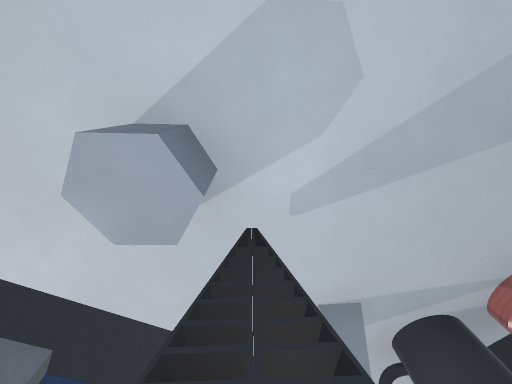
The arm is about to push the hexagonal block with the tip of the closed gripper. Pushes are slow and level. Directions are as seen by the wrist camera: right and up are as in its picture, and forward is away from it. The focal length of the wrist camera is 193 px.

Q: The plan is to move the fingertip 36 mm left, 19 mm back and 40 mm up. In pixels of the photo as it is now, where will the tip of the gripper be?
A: [188, 175]

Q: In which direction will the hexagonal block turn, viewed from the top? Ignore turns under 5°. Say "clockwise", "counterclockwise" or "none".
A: counterclockwise

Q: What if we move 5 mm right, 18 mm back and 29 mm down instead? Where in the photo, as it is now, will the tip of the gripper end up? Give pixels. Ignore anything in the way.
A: [260, 296]

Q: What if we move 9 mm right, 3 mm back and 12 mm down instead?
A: [265, 257]

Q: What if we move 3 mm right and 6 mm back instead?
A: [256, 240]
